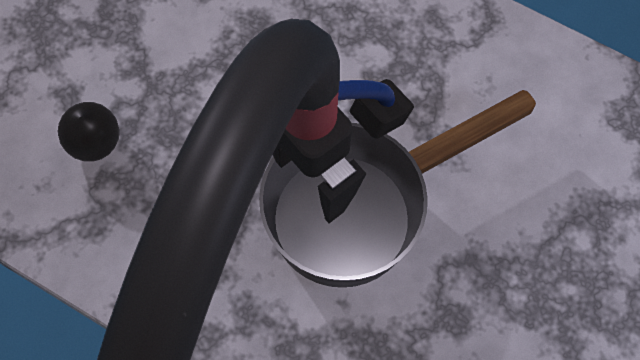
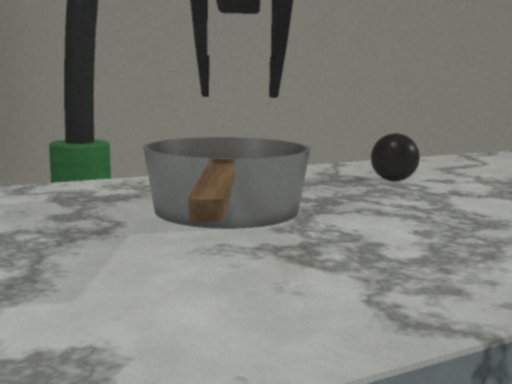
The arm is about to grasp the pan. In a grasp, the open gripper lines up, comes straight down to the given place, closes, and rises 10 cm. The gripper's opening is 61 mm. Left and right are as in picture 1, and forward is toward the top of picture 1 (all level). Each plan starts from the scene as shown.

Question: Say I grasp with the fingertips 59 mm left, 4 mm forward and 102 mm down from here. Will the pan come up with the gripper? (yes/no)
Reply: no

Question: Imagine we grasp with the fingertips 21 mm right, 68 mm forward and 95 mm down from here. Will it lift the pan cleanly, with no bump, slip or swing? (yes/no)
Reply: no

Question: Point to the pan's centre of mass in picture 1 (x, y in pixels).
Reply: (349, 208)

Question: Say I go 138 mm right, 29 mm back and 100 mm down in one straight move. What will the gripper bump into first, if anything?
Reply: The pan
